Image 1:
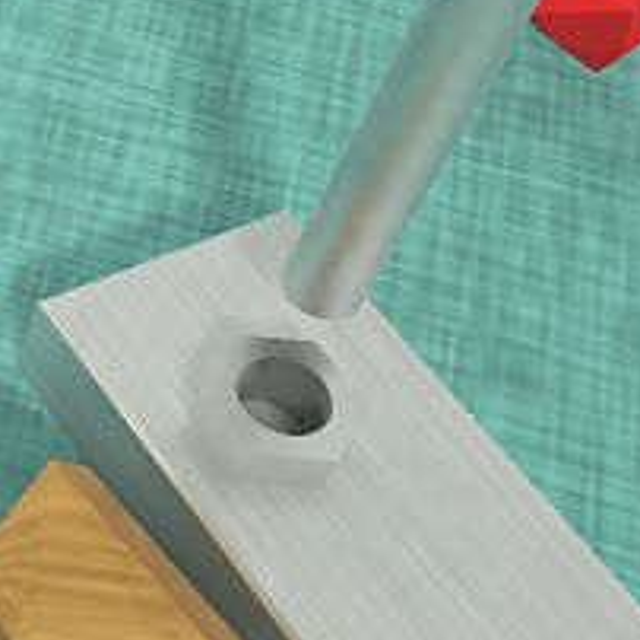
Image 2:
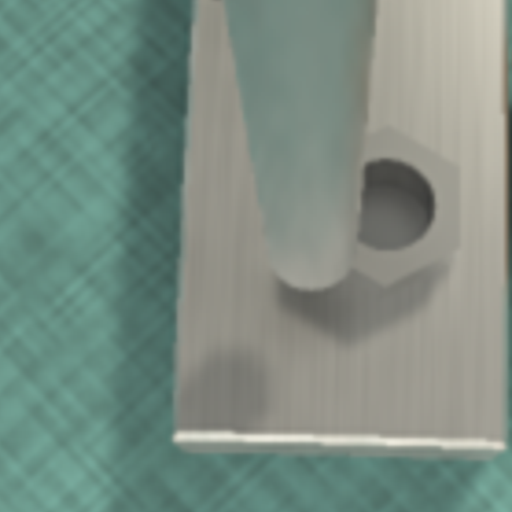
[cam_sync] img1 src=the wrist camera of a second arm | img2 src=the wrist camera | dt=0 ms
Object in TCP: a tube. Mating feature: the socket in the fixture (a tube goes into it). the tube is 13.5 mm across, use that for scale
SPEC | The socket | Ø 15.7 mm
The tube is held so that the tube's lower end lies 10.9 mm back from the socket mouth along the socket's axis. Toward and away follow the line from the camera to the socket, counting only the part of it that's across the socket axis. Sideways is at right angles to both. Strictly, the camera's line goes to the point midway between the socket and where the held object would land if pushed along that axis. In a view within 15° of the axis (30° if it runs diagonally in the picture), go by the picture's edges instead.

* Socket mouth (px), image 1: (284, 396)
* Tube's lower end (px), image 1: (321, 287)
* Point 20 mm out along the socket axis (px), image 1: (322, 324)
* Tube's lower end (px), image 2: (311, 247)
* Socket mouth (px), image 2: (386, 204)
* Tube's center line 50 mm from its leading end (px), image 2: (306, 128)
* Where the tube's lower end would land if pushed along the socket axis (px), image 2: (311, 264)
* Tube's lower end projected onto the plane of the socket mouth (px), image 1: (301, 326)
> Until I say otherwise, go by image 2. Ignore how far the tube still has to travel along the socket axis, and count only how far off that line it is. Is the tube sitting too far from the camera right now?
No
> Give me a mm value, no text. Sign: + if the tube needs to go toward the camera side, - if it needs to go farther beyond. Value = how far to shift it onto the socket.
-12
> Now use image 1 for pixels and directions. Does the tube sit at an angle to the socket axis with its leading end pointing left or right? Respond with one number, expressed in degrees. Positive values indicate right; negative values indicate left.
-1
